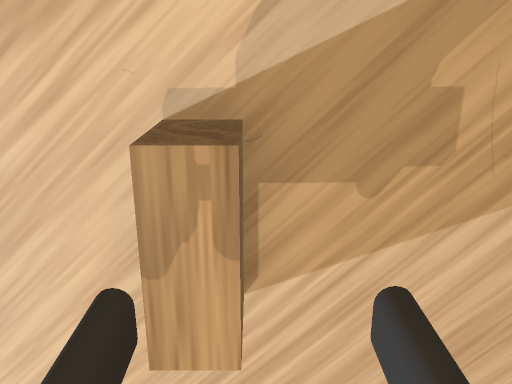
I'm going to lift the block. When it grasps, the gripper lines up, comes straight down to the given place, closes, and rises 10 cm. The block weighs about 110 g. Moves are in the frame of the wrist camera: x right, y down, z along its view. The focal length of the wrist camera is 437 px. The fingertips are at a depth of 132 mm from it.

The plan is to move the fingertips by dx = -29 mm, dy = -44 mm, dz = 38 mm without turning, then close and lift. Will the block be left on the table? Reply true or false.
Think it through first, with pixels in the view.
Open fingertips: (89, 175) and (270, 174)
Their height above the table: 38 mm
Way in: clear.
The fingers overlap it by 19 mm from their tips.
Width at the pads: 36 mm
Once gripped, the pads press on it head-on.
Weight: about 110 g
Center of mass: (199, 236), 30 mm horizontally from the middle of where it's gripped
The pads can hold that.
Answer: false

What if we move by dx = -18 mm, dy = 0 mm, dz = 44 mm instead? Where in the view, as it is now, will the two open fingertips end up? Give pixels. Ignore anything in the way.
(121, 286) and (295, 285)

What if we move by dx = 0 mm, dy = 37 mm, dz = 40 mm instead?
(165, 382) and (343, 380)

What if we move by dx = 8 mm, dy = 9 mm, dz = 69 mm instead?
(196, 293) and (348, 292)

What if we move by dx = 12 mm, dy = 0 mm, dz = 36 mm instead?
(195, 291) and (377, 289)

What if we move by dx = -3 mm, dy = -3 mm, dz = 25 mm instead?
(149, 291) and (345, 289)

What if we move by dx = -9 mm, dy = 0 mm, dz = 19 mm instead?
(126, 303) and (329, 301)
